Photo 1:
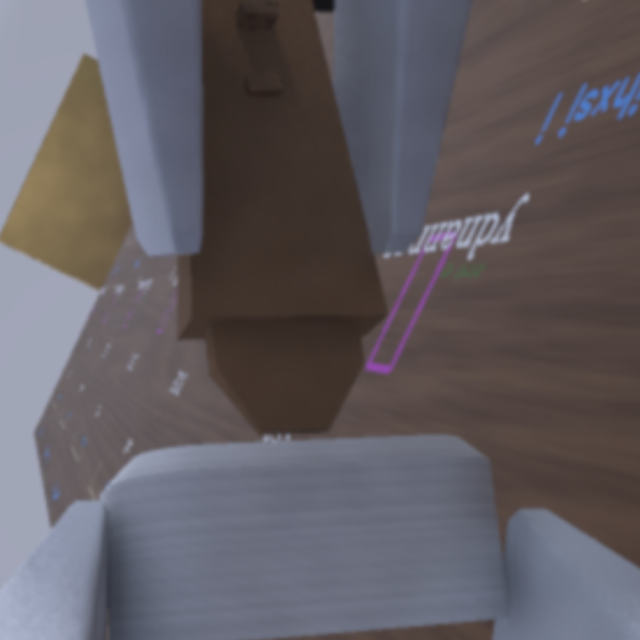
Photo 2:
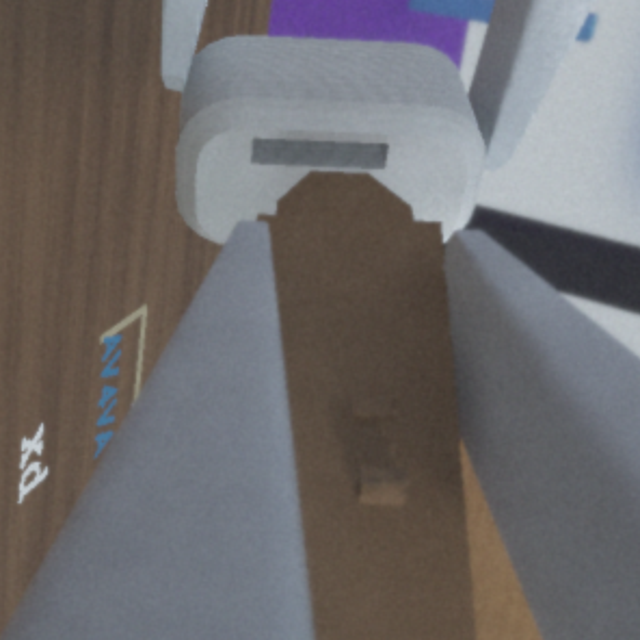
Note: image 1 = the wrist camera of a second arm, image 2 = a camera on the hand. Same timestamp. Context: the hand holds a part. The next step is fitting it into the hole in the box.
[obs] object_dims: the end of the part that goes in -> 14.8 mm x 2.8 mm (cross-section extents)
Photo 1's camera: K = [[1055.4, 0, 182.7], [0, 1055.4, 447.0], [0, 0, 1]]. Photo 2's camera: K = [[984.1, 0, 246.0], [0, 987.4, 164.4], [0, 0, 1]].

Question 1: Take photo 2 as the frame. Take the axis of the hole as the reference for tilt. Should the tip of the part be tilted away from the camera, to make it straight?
Yes
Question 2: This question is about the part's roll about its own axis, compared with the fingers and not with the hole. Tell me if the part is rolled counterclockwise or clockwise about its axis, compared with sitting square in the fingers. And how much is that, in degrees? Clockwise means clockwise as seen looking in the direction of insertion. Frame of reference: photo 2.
0°
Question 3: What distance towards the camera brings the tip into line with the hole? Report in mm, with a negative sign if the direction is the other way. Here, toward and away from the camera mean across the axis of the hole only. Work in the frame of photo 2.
+2
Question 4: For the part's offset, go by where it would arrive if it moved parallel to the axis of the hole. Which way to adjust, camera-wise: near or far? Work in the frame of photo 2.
Near.
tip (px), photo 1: (294, 432)
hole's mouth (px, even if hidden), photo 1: (326, 444)
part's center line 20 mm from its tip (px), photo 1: (271, 236)
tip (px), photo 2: (339, 175)
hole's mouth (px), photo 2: (319, 154)
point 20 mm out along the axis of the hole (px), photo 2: (332, 271)
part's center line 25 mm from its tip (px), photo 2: (357, 345)
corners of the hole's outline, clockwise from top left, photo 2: (252, 137), (389, 143), (384, 169), (250, 163)
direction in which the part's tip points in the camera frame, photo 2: [0.00, -0.64, 0.77]
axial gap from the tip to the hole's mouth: 2 mm
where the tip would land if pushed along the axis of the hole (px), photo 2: (337, 167)
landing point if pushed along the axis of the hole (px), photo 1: (296, 449)
